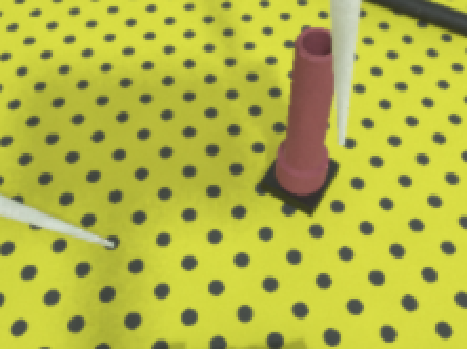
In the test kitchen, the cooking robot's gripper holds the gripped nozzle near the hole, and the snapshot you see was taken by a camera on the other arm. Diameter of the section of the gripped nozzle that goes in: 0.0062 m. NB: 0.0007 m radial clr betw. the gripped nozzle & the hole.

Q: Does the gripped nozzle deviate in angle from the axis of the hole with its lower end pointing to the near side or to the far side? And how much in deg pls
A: near side, 10°
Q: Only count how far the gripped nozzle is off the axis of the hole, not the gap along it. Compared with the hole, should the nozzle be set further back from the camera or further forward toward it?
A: Further back
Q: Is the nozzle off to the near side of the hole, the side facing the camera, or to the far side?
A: near
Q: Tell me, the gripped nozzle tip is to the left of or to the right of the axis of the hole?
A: right
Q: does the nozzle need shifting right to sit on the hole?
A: no
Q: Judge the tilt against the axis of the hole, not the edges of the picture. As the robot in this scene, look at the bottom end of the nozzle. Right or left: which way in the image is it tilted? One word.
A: right
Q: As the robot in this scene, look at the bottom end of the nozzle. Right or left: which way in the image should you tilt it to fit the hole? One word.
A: left
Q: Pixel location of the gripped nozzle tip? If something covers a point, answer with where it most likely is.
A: (341, 143)
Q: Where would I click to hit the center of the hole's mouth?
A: (318, 43)
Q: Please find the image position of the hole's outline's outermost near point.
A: (316, 55)
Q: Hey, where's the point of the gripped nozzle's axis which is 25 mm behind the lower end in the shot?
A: (344, 34)
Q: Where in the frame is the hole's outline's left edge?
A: (301, 40)
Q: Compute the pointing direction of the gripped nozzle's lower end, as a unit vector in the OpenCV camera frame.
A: [0.08, 0.77, 0.63]
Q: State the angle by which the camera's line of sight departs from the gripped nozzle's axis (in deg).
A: 44°
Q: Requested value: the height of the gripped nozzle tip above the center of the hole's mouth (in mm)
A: 2.1 mm
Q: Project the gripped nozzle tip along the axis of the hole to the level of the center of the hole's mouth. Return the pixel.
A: (339, 149)
